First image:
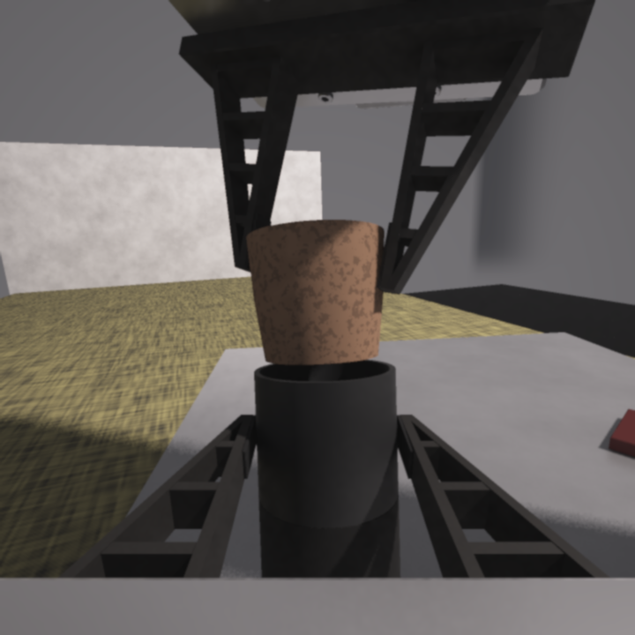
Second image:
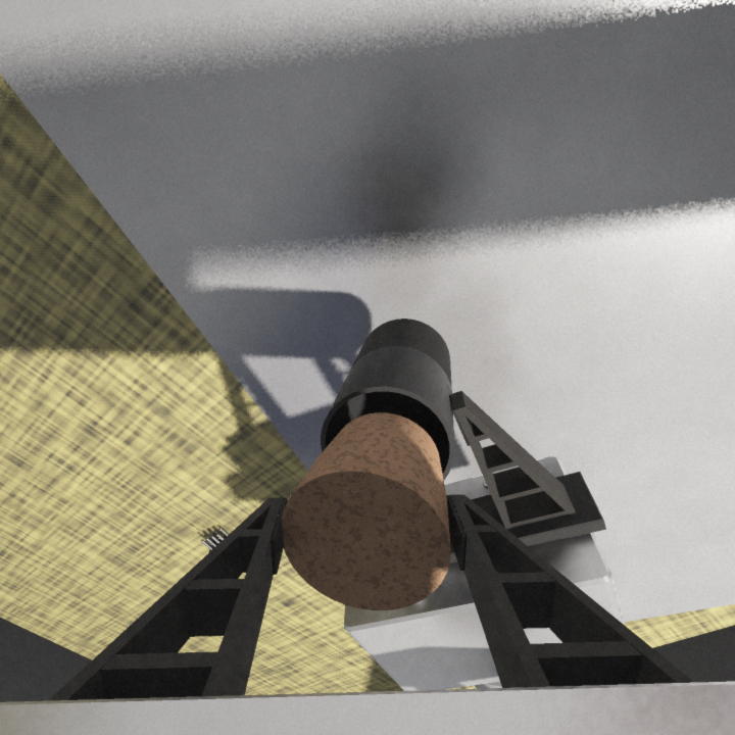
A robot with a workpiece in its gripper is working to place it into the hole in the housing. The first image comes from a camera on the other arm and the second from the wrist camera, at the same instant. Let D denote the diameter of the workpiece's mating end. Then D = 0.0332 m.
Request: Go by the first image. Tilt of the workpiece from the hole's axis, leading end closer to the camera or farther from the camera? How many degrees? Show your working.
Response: Leading end at (321, 356)
30 mm back along its center line: (315, 240)
If it were straight, that would be at (318, 240)
The difference has a component of 0.6 px farther from the camera
At about 0.65 px/mm, that's 0.6 / 0.65 = 0.9 mm
Its rear end leans asin(0.9 / 30) = 2° that way, so its leading end points closer to the camera
=> 2° closer

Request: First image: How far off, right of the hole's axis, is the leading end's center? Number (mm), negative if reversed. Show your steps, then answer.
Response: Leading end at (321, 356), hole at (324, 368)
Gap along the axis ≈ 3.3 mm
Pushed straight in, it lands at (322, 369)
Its miss has a component of 2.6 px left
Scale that way ≈ 3.82 px/mm
Offset = 2.6 / 3.82 = 0.7 mm
=> -0.7

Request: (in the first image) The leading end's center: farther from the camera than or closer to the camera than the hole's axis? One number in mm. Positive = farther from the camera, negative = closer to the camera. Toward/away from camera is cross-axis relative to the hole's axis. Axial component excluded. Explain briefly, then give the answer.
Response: The first image: leading end at (321, 356), hole at (324, 368)
The second image: leading end at (385, 461), hole at (386, 448)
Let g be the gap along the axis, d the offset away from the first image's camera, and s the offset to the right in the first image
s ≈ -0.7 mm
In the first image it looks 2.9 mm out along the axis: 0.99 g + 0.17 d = 2.9
In the second image it looks 3.5 mm out along the axis: 0.54 g - 0.71 d - 0.45 s = 3.5
Solving: g = 3.3 mm, d = -2.0 mm
=> -2.0
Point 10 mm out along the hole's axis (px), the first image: (323, 330)
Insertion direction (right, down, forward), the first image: [0.03, 1.00, 0.04]
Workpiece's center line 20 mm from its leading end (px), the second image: (372, 510)
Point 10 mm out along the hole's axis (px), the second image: (381, 469)
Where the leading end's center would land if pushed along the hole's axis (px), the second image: (386, 454)
